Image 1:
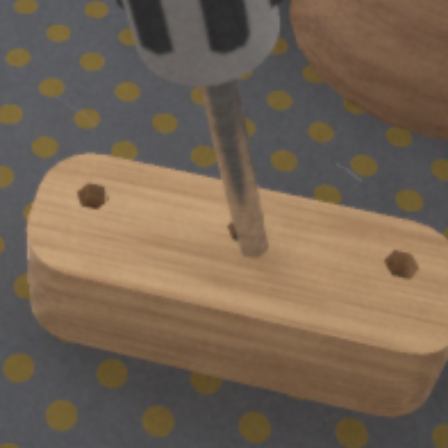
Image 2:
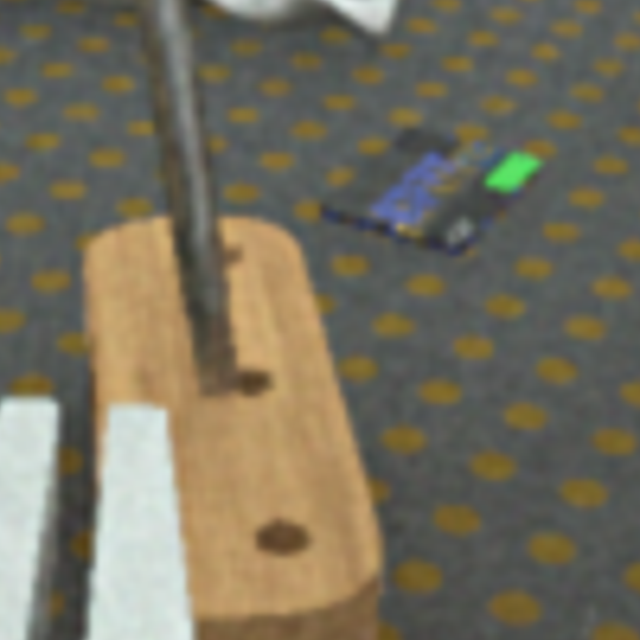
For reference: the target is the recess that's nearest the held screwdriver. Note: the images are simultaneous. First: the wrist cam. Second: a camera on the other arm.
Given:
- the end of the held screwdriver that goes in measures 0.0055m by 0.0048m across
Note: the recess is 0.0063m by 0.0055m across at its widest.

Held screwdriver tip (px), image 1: (253, 246)
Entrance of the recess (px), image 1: (244, 229)
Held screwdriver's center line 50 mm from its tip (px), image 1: (216, 75)
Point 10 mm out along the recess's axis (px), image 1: (250, 197)
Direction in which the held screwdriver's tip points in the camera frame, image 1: [0.20, 0.64, 0.74]
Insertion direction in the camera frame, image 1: [-0.02, 0.70, 0.72]
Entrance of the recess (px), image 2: (248, 381)
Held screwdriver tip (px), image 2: (219, 390)
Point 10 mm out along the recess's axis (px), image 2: (249, 307)
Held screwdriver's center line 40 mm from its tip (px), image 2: (167, 39)
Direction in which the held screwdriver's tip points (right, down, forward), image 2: [0.11, 0.91, 0.40]
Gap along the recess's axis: 0.6 mm
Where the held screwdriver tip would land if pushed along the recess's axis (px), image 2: (219, 394)
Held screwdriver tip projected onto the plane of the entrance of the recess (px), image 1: (253, 248)
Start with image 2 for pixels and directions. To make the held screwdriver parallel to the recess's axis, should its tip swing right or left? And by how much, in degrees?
Left, 7.8 degrees
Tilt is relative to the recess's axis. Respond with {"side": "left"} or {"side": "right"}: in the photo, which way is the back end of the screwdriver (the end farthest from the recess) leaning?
{"side": "left"}
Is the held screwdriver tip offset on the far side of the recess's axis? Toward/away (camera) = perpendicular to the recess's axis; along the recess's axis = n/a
No
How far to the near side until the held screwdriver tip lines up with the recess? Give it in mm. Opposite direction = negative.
-2.6
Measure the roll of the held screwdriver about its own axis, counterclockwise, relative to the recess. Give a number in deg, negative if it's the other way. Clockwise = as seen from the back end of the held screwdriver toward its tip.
-2.4
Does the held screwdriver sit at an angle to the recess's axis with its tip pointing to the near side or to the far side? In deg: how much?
Near side, 11.2 degrees
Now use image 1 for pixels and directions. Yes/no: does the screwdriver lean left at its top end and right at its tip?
yes
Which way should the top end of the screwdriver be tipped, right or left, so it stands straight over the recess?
It should be tipped right.
